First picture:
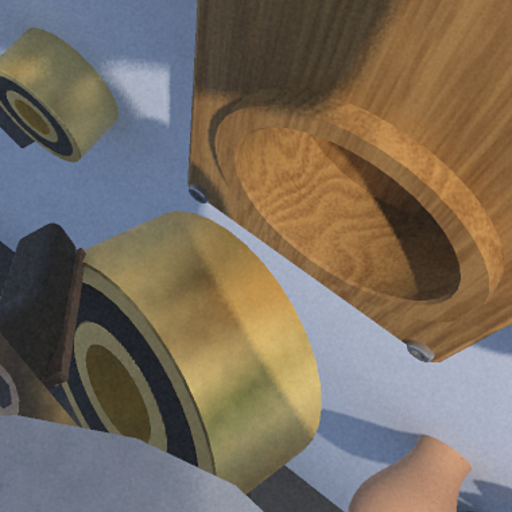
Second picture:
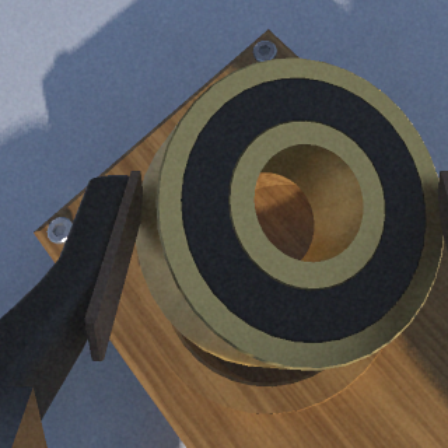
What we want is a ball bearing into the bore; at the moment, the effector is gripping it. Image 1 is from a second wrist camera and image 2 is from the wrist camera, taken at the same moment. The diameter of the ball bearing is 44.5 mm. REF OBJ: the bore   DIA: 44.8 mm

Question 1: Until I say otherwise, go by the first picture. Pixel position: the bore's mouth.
(337,220)

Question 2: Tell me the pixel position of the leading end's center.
(216,335)

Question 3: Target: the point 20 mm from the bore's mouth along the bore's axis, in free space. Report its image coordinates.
(272,304)

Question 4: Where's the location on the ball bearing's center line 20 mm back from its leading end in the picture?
(119,392)

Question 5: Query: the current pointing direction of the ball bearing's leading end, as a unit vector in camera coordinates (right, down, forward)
[0.79, -0.35, 0.50]

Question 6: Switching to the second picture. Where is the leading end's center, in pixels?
(267,222)

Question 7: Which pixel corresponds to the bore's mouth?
(269,262)

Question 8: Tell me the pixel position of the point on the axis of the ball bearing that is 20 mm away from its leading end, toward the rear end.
(308,202)

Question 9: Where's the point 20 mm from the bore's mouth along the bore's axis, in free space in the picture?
(252,242)

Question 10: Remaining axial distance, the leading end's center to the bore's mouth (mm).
30.9 mm

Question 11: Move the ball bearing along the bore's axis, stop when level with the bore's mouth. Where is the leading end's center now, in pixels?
(290,257)

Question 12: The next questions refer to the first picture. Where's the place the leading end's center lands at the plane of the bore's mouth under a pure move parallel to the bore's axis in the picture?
(321,203)

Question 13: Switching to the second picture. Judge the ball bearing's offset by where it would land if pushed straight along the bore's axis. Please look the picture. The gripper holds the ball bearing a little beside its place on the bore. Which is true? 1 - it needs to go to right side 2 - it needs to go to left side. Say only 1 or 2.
2

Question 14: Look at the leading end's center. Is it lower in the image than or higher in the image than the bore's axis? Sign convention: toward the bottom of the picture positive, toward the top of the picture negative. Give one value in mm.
-1.1

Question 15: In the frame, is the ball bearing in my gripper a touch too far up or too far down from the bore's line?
up

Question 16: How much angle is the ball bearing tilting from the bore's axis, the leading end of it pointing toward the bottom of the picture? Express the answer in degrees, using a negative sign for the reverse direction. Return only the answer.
-4

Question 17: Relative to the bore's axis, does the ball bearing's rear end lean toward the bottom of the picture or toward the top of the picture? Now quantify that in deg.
down, 4 deg

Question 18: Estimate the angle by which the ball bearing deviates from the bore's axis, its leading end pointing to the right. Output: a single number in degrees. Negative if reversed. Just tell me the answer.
-26

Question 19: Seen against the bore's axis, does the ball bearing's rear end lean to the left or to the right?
right

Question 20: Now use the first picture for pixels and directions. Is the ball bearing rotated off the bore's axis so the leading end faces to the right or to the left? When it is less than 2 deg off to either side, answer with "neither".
right

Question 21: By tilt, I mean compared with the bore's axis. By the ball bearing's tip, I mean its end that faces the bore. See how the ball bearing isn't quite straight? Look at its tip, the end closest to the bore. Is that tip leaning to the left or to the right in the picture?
Right
